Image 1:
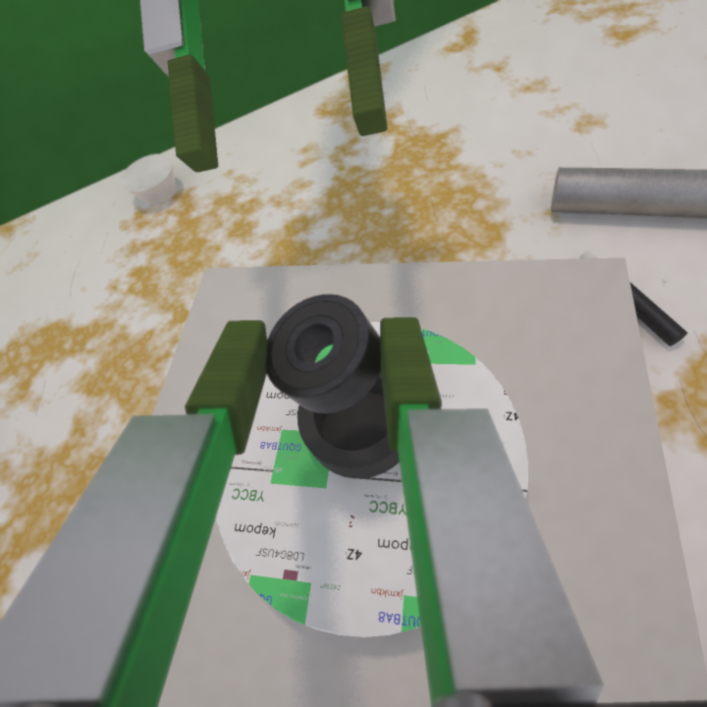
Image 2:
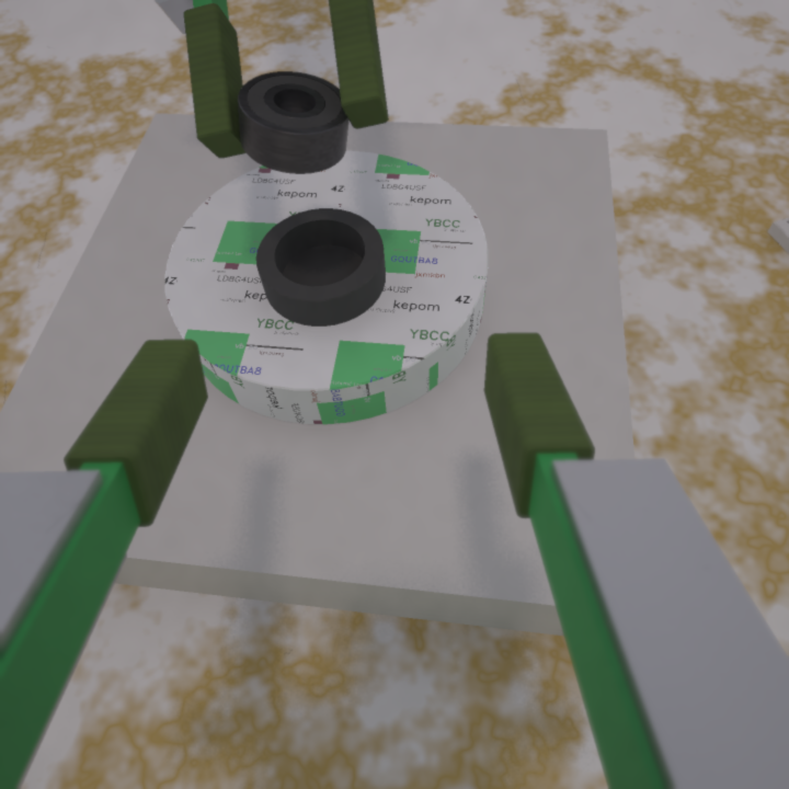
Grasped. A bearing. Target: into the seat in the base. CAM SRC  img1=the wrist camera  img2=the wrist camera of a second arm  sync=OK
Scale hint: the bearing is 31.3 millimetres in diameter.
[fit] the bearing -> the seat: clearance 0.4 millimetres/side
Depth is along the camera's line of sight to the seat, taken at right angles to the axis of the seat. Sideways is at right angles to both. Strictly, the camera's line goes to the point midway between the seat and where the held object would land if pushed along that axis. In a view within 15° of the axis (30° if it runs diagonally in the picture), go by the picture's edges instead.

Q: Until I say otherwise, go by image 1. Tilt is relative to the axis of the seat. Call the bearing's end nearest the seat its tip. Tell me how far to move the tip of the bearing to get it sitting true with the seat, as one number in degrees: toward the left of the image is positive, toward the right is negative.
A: 11°
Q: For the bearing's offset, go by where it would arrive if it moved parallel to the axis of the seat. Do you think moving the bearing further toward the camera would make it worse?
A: Yes
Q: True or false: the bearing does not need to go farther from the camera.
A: False
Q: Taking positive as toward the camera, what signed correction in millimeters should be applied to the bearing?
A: -3.7 mm
